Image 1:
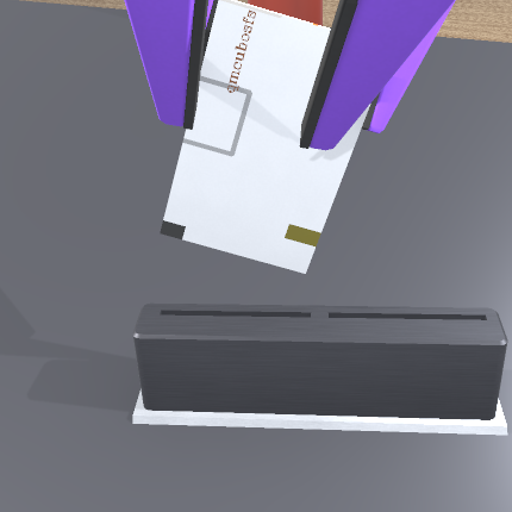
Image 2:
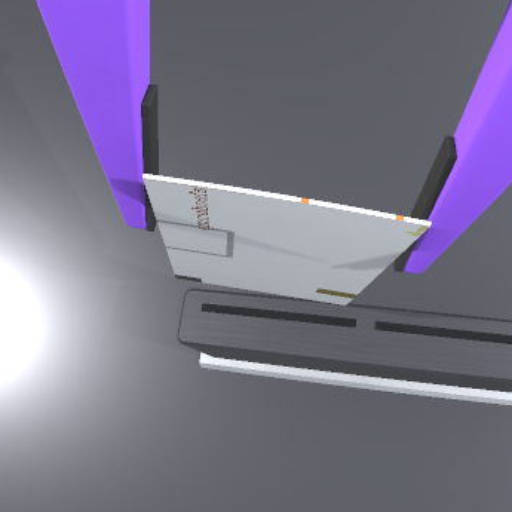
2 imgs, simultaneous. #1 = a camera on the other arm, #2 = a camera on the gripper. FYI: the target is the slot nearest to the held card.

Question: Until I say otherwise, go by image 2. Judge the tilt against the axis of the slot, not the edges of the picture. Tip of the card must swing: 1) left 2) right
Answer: 2
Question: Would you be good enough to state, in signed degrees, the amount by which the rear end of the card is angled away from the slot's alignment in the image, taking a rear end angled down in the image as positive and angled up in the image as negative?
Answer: +3°
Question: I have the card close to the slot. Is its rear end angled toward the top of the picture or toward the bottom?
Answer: Bottom
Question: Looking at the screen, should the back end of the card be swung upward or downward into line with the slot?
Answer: upward
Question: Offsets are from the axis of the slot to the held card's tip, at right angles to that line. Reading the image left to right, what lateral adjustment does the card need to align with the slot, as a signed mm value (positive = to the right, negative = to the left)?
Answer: -0.8 mm
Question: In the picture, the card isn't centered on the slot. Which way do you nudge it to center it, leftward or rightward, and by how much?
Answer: Leftward, 0.8 mm
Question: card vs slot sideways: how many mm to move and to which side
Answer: 0.8 mm, left
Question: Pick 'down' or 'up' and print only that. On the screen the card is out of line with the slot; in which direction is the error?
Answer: up
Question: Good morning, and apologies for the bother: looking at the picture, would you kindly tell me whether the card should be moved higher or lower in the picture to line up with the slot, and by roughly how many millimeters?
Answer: Lower, by 2.9 mm
